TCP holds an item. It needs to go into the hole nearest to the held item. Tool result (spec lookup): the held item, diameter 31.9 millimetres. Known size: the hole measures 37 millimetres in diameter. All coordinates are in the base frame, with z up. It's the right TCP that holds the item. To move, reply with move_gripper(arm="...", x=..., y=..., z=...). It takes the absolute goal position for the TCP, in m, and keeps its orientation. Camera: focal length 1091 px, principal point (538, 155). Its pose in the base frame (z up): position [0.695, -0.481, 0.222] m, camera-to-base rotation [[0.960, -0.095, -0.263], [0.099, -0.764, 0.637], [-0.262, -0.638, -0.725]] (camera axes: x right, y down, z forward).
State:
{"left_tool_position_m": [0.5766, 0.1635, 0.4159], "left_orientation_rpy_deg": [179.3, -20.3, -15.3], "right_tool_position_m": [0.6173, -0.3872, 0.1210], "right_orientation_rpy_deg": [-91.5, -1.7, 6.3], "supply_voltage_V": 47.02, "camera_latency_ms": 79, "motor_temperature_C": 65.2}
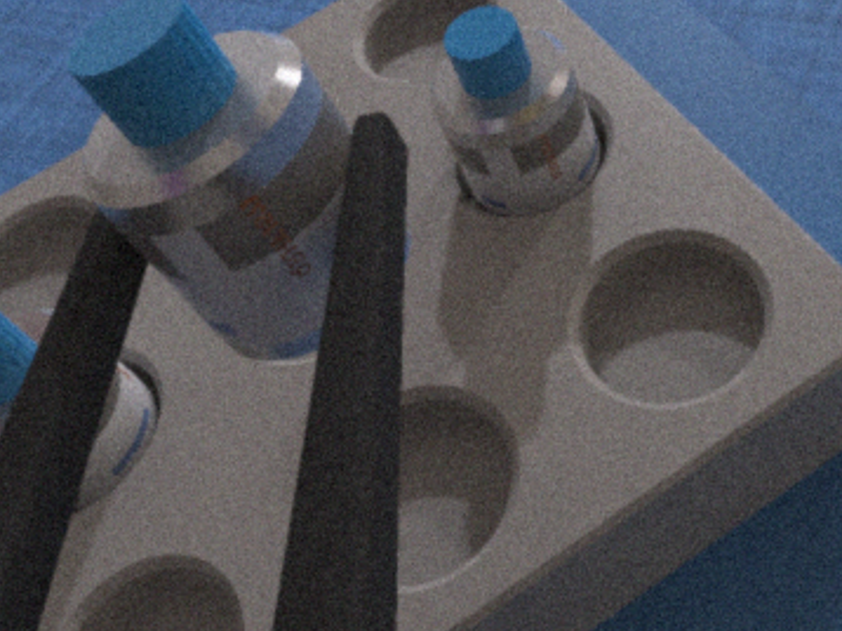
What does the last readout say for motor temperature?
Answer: 65.2 C

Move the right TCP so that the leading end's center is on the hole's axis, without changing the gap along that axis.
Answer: move_gripper(arm="right", x=0.6103, y=-0.3914, z=0.1210)
